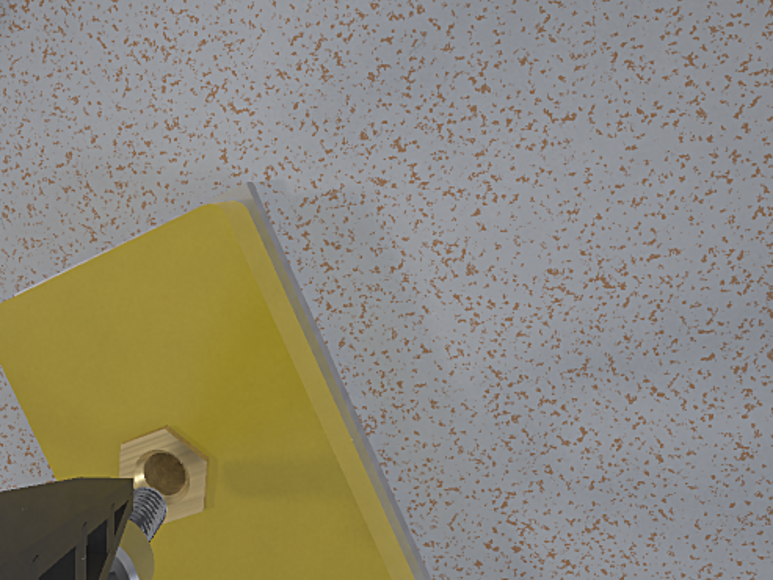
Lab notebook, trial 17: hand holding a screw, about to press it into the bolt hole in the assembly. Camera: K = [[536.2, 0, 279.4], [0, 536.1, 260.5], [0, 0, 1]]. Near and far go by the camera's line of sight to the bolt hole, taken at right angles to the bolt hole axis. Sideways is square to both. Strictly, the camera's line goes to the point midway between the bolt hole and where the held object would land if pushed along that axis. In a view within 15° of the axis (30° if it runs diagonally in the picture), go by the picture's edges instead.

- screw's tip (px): (147, 506)
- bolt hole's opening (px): (161, 477)
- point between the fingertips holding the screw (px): (105, 560)
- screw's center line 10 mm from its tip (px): (130, 529)
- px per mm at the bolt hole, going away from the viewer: 3.4
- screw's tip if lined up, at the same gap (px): (139, 505)
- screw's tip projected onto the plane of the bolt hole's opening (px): (168, 478)
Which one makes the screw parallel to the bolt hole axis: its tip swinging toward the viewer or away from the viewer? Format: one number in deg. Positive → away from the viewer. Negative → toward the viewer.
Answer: -10
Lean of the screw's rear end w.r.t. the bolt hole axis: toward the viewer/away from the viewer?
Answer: toward
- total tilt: 10°
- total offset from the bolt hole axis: 1.8 mm
